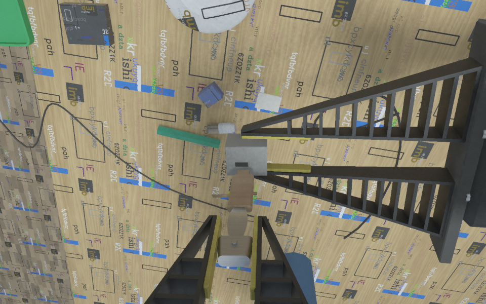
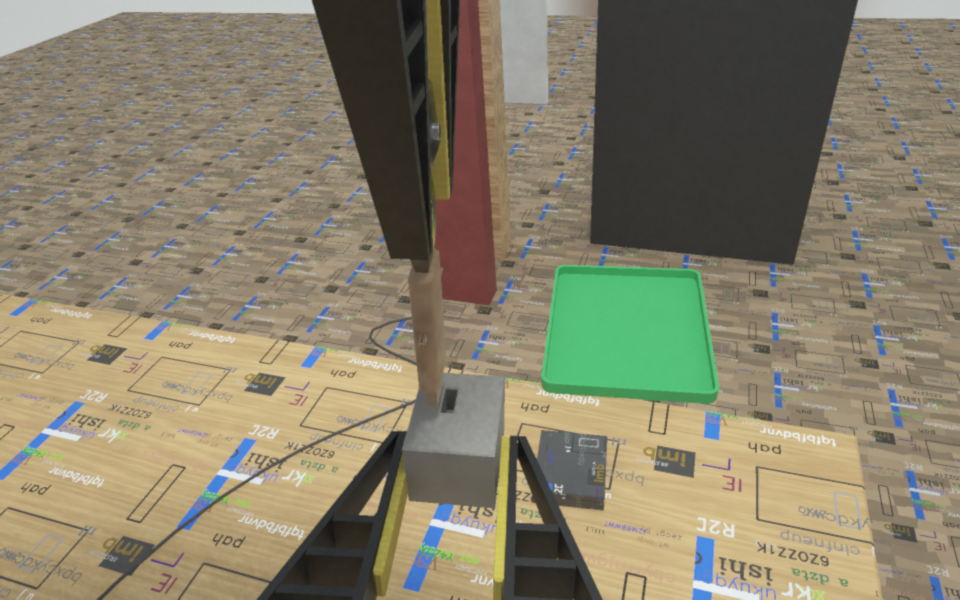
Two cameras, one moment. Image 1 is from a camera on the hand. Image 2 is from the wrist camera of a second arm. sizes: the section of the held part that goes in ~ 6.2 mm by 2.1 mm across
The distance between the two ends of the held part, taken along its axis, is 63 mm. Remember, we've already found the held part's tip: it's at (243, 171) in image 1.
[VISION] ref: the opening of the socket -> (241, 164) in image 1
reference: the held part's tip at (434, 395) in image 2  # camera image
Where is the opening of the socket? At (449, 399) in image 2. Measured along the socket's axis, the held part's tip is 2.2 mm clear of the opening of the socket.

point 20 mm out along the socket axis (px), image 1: (239, 186)
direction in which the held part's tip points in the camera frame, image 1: [0.06, -0.48, 0.87]
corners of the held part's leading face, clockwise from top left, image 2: (432, 385), (442, 385), (437, 407), (427, 406)
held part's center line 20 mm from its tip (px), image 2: (428, 318)
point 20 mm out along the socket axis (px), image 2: (444, 324)
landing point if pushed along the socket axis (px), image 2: (435, 403)
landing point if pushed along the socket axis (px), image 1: (244, 169)

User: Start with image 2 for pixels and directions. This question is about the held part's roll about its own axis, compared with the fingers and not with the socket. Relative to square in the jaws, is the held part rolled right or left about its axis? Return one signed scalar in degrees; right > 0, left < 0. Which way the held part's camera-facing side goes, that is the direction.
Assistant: 1.6

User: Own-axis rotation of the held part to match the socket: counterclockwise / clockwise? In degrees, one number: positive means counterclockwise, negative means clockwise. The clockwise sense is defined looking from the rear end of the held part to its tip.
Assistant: -1.2

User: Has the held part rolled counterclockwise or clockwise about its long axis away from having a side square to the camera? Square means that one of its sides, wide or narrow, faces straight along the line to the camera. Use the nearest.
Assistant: clockwise

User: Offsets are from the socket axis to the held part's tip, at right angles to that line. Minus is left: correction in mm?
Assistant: 2.8 mm

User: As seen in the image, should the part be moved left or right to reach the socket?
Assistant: Right

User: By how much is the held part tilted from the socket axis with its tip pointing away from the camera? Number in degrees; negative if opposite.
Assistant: -0.3
